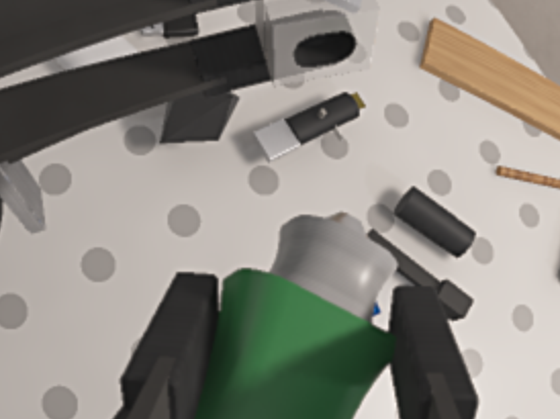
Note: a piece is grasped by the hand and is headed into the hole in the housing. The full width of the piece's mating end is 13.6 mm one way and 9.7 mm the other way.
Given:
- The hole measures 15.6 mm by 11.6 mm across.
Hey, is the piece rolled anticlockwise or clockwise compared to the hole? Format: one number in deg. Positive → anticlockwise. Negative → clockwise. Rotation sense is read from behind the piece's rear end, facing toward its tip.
-23
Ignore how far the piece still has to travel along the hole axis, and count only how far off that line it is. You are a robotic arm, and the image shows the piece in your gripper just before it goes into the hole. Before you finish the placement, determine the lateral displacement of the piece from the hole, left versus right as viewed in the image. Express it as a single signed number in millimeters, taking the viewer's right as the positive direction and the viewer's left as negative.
-7.3 mm
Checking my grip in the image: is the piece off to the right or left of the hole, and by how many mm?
Left, 7.3 mm
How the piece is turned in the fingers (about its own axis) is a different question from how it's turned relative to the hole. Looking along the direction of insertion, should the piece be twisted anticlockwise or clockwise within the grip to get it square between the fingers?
anticlockwise
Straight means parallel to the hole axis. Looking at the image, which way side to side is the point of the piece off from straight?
Right
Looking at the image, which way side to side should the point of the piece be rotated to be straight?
Left
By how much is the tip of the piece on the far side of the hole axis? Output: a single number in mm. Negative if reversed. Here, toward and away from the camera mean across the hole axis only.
4.8
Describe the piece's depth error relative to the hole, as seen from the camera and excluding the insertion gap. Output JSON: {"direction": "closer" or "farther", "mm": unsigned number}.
{"direction": "farther", "mm": 4.8}
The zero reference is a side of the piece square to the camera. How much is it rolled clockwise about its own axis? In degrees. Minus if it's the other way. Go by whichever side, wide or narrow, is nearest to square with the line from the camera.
18
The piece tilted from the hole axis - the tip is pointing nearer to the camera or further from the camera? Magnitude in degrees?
9° further
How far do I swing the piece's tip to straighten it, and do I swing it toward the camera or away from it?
9°, toward the camera
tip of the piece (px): (349, 219)
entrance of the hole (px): (325, 49)
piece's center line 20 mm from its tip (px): (314, 304)
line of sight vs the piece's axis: 65°
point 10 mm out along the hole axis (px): (336, 80)
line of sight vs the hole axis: 50°
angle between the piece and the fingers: 49°
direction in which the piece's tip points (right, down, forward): [0.34, -0.83, 0.44]
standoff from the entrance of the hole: 41.5 mm
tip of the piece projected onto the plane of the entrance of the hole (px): (300, 71)
